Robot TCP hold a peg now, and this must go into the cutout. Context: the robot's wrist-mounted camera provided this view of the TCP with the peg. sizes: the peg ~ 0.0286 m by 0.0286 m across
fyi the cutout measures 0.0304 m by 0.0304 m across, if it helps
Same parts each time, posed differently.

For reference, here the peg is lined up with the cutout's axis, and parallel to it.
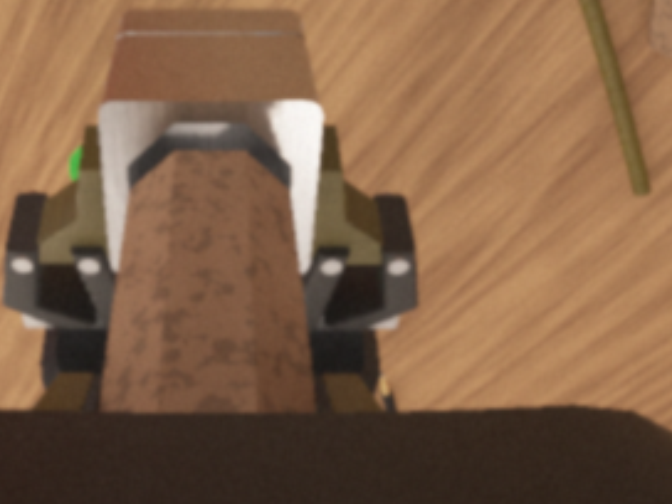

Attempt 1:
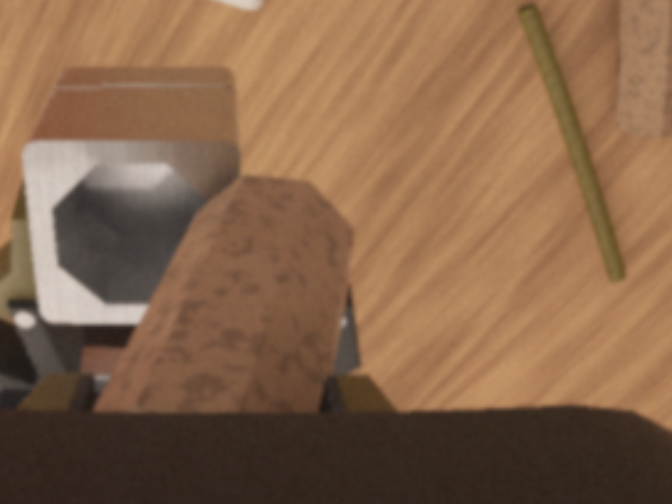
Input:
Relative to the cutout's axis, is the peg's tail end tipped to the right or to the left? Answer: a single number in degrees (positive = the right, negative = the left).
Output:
-13
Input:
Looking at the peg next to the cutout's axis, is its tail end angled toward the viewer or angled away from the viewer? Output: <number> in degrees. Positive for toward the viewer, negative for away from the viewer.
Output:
-1
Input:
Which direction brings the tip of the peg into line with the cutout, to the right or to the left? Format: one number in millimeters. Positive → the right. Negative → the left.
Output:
-26.2
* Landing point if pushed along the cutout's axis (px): (274, 235)
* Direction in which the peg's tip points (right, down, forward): [0.24, -0.48, 0.85]

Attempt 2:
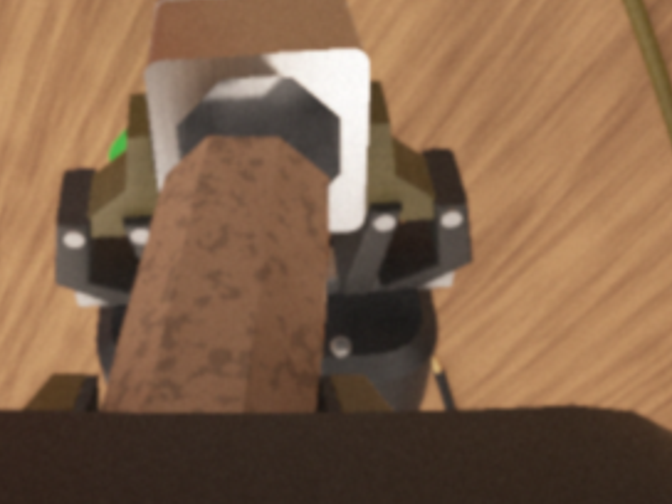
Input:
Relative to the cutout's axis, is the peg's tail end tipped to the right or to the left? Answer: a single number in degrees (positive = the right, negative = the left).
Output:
-8
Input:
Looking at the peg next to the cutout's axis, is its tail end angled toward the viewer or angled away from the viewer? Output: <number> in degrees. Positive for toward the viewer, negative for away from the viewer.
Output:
-5
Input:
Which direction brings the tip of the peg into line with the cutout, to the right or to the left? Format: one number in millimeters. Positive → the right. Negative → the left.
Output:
2.6
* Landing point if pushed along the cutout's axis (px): (247, 164)
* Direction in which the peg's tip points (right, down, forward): [0.14, -0.67, 0.73]

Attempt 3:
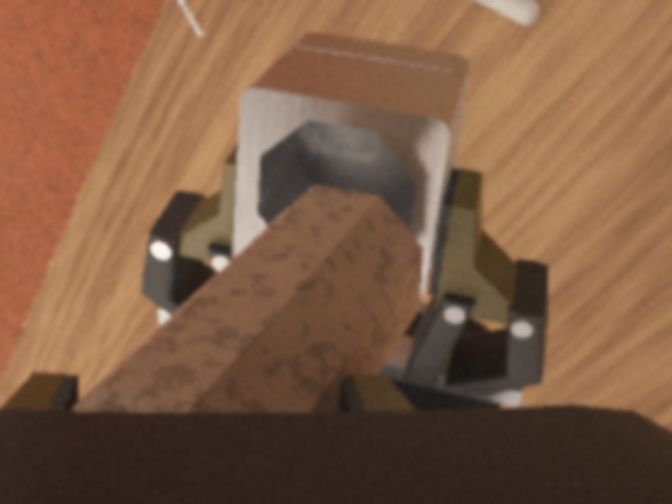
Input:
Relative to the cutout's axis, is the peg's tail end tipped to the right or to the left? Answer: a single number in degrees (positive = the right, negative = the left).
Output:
-8
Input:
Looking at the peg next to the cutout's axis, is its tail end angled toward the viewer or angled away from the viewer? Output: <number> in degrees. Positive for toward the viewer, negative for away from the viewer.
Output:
-3
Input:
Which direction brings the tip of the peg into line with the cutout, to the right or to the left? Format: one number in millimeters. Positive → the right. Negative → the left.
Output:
-7.5
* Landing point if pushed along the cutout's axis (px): (362, 230)
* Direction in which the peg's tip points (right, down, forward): [0.50, -0.42, 0.76]

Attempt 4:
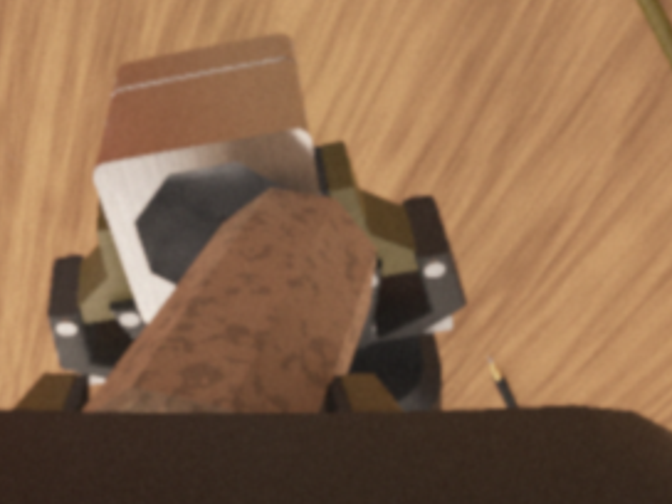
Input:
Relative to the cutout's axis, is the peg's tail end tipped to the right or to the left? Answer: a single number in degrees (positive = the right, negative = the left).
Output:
-17
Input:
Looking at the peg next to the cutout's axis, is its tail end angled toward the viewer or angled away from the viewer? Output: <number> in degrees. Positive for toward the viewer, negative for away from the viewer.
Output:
12
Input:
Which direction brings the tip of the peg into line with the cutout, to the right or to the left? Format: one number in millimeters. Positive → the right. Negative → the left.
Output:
-14.3
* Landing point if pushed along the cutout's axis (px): (296, 244)
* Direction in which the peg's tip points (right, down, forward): [0.32, -0.41, 0.85]

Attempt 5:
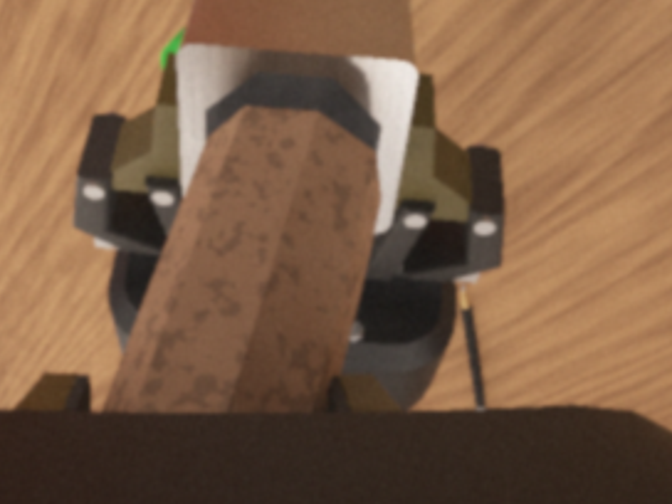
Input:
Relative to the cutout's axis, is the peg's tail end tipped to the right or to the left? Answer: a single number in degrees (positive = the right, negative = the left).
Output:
-9
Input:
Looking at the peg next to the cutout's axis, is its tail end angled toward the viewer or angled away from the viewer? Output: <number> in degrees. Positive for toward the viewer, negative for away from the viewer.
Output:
-10
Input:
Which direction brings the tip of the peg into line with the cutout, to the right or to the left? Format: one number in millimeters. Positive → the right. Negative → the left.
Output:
-1.1
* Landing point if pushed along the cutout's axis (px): (299, 134)
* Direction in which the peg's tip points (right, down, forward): [0.29, -0.80, 0.53]

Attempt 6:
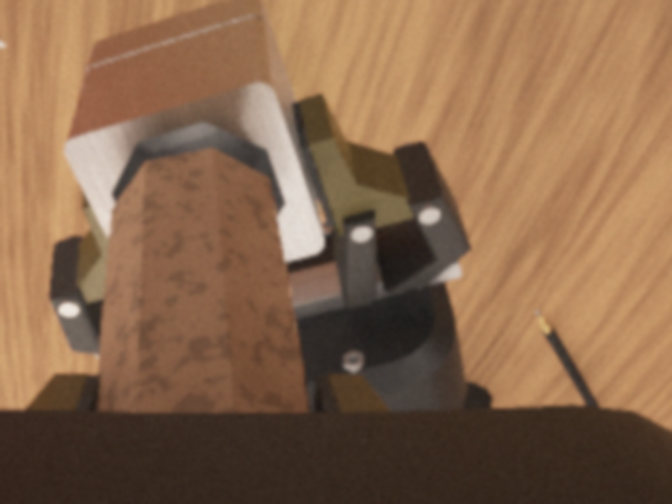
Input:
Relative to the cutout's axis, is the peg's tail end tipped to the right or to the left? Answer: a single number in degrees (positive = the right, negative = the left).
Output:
3
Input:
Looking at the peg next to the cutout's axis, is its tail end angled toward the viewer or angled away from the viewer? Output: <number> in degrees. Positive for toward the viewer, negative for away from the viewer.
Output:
1
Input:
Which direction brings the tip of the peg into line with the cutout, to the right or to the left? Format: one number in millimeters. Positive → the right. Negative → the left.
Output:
0.2
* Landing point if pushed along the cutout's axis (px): (197, 198)
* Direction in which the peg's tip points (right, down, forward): [-0.03, -0.59, 0.80]
